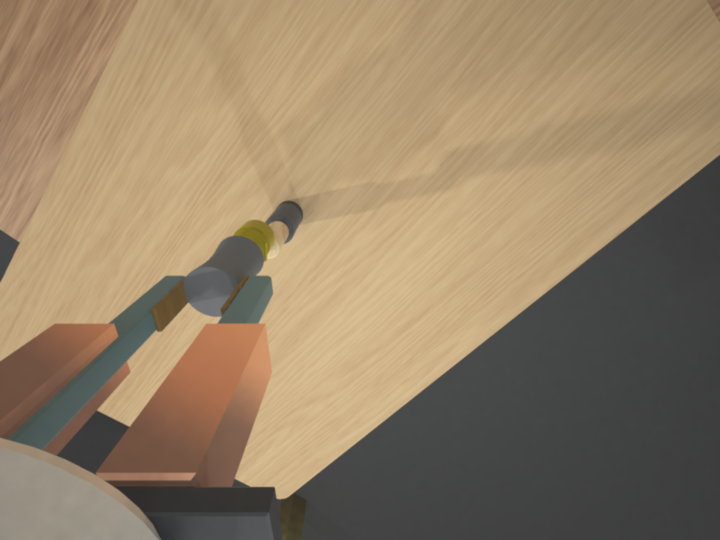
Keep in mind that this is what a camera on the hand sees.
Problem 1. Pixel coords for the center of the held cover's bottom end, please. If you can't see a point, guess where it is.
(257, 236)

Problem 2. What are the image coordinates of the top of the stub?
(266, 248)

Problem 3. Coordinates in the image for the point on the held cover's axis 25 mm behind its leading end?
(245, 251)

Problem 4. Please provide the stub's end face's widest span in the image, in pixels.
19

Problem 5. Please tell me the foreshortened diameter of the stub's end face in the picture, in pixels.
16

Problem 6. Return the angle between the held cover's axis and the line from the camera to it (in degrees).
27

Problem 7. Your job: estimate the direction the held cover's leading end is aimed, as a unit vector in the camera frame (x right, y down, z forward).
[0.01, -0.43, 0.90]

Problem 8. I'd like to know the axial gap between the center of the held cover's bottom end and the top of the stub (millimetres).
0.8

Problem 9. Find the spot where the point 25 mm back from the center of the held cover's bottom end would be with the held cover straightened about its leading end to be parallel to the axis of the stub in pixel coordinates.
(245, 250)

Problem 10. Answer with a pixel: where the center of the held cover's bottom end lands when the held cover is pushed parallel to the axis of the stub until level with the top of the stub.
(257, 236)

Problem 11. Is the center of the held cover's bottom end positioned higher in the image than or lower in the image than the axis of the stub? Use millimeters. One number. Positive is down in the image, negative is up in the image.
-9.2

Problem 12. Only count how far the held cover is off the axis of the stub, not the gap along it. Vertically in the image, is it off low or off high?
High

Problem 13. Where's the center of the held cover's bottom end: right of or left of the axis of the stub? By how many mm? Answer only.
5.3 mm left

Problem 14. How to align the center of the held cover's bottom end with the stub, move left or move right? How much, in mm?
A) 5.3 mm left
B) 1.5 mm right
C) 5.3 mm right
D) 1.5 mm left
C
